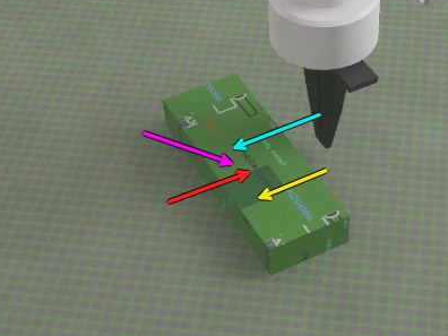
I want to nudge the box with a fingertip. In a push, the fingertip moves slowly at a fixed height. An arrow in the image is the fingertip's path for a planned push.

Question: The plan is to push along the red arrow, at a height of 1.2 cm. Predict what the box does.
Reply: It slides along with almost no turn.
